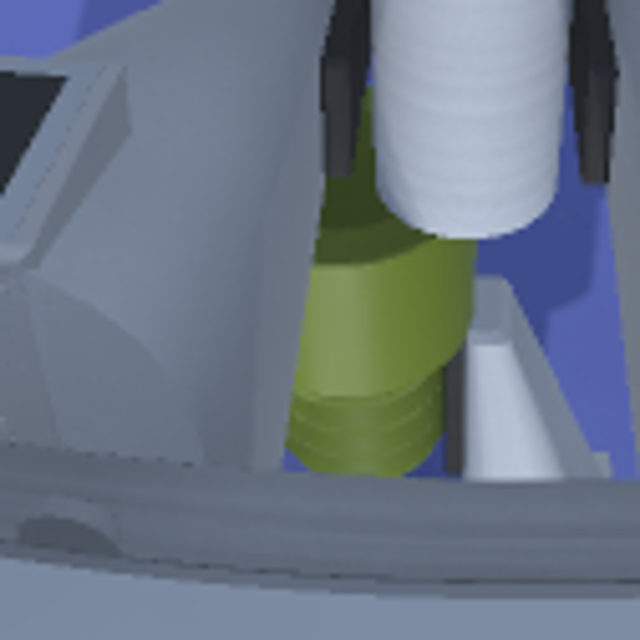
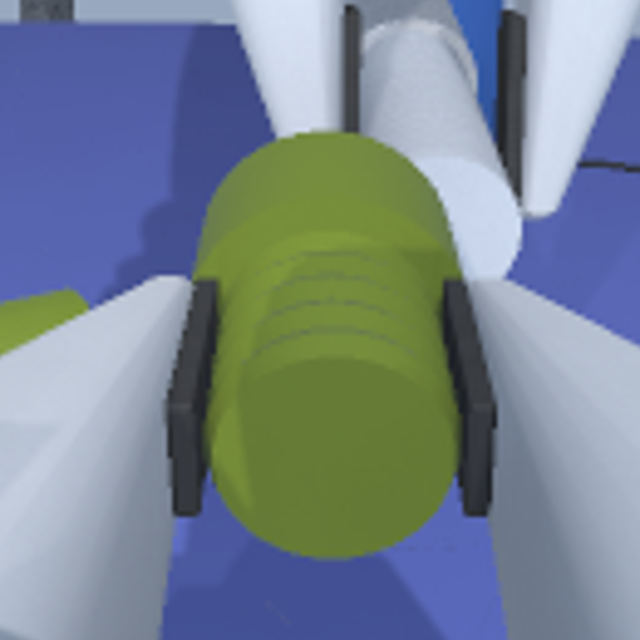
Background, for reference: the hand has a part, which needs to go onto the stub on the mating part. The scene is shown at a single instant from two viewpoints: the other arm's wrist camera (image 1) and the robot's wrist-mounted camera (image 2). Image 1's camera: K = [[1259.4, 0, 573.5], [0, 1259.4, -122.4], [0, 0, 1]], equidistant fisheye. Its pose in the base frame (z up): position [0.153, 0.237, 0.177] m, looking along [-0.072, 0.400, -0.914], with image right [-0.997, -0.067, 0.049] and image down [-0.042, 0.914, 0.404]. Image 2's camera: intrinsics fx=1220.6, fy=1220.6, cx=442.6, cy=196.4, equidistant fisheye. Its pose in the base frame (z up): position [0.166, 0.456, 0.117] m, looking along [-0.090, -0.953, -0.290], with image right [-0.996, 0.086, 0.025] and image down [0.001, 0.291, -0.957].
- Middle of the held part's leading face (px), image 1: (338, 166)
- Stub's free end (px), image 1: (466, 175)
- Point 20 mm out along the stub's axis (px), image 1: (463, 303)
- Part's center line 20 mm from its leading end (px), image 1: (349, 293)
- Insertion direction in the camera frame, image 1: [0.07, -0.88, -0.47]
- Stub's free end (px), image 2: (441, 232)
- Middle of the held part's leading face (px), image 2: (326, 249)
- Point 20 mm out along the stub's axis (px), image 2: (457, 307)
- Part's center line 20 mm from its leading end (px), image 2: (328, 327)
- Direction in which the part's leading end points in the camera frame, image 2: [-0.10, -0.36, 0.93]
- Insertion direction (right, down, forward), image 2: [-0.08, -0.36, 0.93]
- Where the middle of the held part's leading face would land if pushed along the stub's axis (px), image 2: (326, 245)
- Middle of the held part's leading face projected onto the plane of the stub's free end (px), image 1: (338, 160)
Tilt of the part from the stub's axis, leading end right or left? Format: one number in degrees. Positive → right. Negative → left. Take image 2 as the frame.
-1
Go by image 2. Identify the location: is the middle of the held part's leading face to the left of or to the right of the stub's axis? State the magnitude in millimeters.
Left, 14 mm
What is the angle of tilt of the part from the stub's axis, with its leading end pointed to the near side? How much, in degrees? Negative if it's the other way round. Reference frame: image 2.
0
